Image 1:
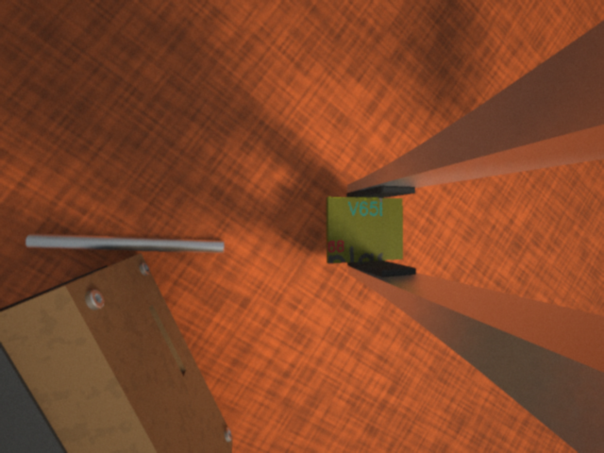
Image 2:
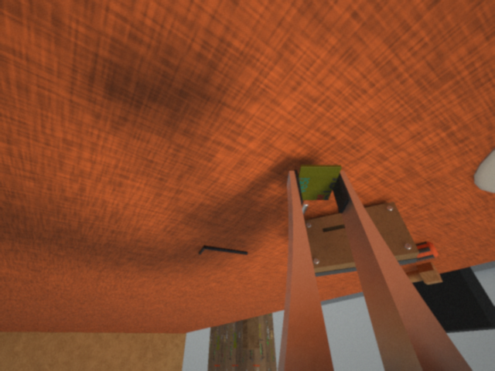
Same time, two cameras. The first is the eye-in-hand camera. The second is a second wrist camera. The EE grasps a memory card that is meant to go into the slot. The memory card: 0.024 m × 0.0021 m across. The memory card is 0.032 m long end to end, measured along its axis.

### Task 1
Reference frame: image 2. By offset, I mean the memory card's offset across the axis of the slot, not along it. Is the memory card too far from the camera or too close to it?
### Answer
Too close to the camera, by 2.9 mm.

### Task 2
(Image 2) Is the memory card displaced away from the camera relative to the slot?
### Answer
No

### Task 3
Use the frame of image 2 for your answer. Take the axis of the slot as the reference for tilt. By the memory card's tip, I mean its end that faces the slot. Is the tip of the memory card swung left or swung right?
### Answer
It's swung left.

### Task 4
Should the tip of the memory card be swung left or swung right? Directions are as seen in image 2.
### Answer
It should be swung right.

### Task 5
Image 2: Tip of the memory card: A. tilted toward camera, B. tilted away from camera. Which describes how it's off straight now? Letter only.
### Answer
A

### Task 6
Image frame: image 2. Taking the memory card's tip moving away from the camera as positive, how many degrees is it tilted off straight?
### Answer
-3°

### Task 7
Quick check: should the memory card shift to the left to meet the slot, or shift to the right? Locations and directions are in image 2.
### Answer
It should shift to the right.

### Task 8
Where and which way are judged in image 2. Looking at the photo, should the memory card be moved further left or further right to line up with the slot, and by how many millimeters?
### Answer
Further right, 12.3 mm

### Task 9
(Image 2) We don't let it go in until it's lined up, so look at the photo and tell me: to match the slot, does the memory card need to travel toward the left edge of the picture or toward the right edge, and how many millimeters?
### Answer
Toward the right edge, 12.3 mm
